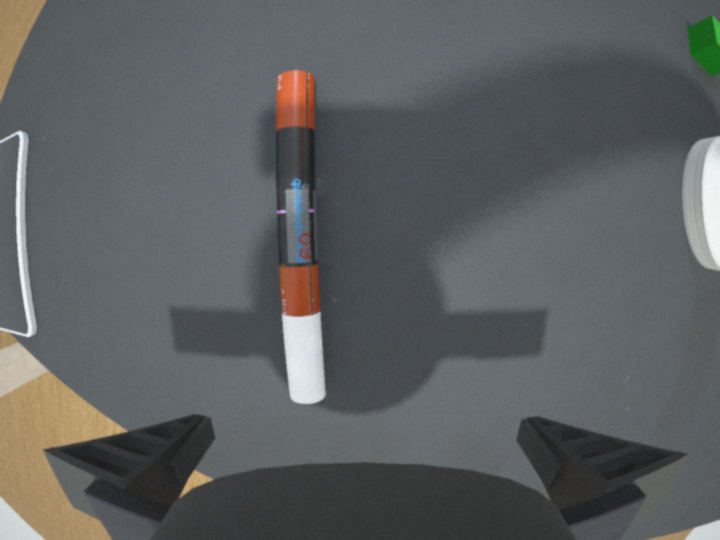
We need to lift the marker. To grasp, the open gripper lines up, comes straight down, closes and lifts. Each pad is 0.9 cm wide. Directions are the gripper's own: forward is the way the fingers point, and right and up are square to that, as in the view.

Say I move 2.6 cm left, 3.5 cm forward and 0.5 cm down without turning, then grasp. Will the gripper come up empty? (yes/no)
yes

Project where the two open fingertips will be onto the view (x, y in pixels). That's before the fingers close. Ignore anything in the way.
(194, 386) and (426, 397)

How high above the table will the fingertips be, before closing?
2.0 cm
